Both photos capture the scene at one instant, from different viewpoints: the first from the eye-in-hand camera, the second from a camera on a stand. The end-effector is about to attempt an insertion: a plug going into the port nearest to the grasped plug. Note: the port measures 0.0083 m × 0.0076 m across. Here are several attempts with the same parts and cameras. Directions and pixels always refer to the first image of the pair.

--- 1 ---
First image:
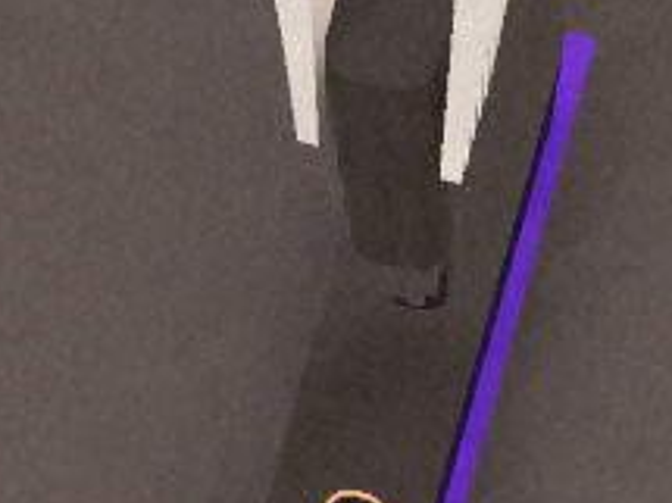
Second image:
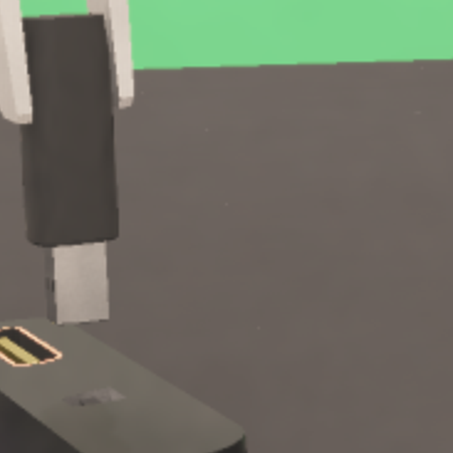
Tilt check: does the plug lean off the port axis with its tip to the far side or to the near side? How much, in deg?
Far side, 1 deg
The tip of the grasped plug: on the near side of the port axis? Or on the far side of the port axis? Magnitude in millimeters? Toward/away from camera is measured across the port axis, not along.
Near side, 4.3 mm
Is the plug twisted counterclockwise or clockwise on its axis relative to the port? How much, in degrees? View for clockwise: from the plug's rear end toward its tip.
0 deg
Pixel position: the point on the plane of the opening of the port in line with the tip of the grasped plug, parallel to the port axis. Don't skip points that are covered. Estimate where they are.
(411, 310)

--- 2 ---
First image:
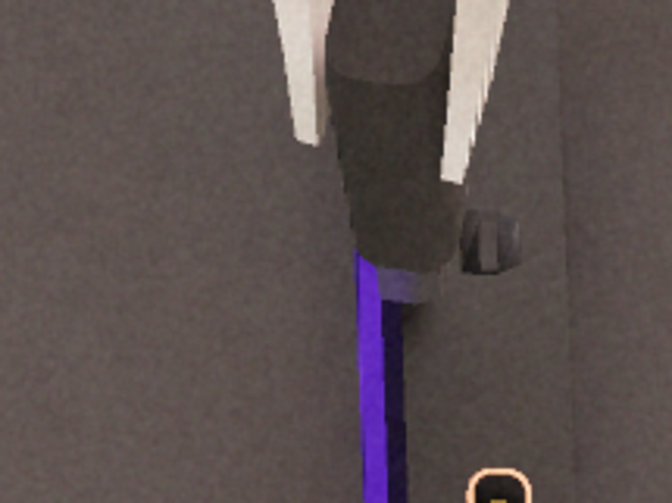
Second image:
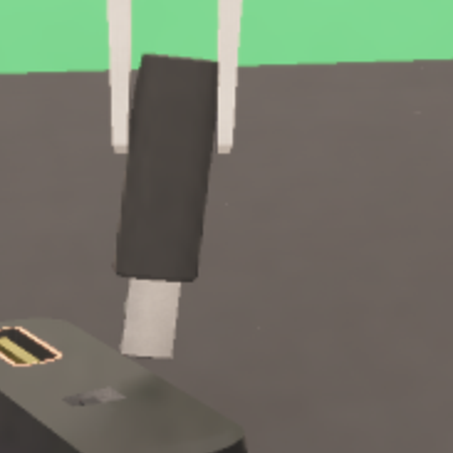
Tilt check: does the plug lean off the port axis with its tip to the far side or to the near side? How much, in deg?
Far side, 5 deg
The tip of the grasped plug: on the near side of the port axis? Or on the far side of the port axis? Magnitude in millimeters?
Near side, 9.1 mm
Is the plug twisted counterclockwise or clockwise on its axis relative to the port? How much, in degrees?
Clockwise, 14 deg
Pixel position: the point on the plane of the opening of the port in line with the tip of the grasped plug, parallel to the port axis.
(411, 287)

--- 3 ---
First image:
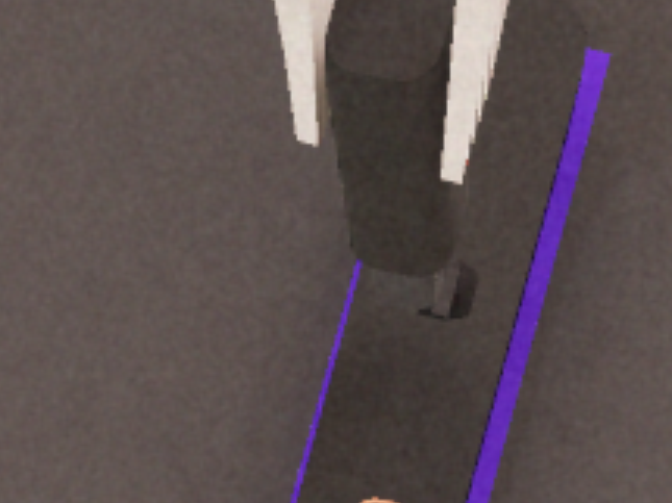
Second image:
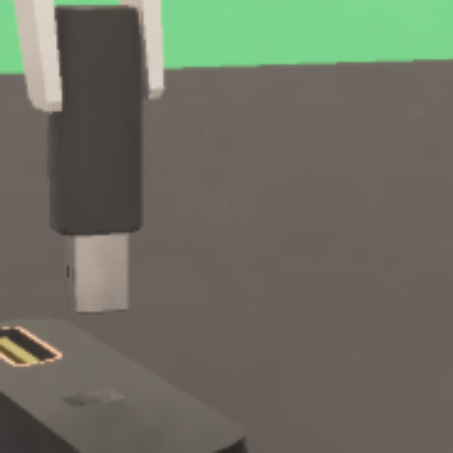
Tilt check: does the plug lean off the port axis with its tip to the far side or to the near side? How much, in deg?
Near side, 1 deg
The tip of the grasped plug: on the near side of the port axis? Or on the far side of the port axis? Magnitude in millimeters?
Near side, 5.4 mm
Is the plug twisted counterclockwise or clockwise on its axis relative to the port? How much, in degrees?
Clockwise, 1 deg
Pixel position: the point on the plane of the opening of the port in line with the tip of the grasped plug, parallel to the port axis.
(409, 326)

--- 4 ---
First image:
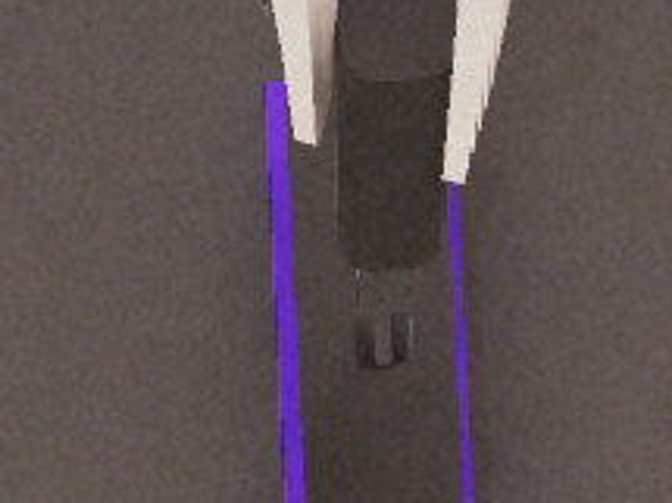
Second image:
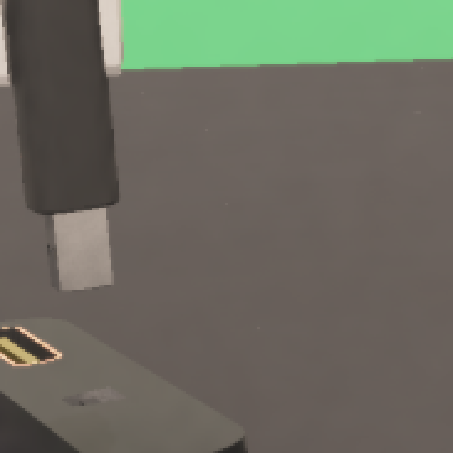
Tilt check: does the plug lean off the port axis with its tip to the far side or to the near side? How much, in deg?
0 deg
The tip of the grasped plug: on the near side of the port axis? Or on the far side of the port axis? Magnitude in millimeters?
Near side, 0.1 mm
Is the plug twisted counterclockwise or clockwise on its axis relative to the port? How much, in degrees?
0 deg
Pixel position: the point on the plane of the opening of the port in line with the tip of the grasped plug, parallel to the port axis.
(383, 338)

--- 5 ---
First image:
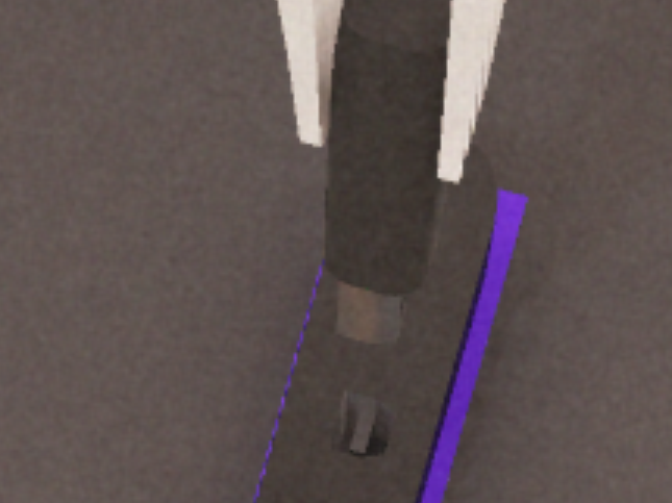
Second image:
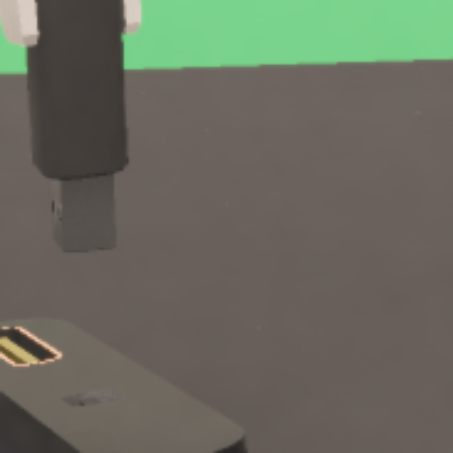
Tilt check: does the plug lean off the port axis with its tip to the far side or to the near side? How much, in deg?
Near side, 10 deg
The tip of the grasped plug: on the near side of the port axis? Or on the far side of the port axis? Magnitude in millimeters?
Far side, 3.7 mm
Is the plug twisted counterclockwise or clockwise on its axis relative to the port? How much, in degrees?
Clockwise, 1 deg
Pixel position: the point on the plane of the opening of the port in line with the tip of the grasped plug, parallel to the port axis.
(370, 400)
